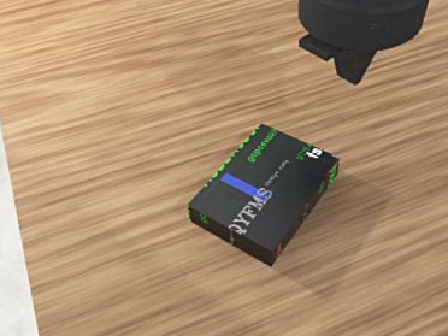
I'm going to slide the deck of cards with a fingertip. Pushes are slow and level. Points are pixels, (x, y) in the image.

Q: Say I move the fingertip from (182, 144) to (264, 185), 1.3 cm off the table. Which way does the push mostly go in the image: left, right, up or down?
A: right

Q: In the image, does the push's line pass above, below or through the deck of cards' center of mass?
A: Through it

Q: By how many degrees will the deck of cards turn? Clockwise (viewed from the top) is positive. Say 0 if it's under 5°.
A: 0
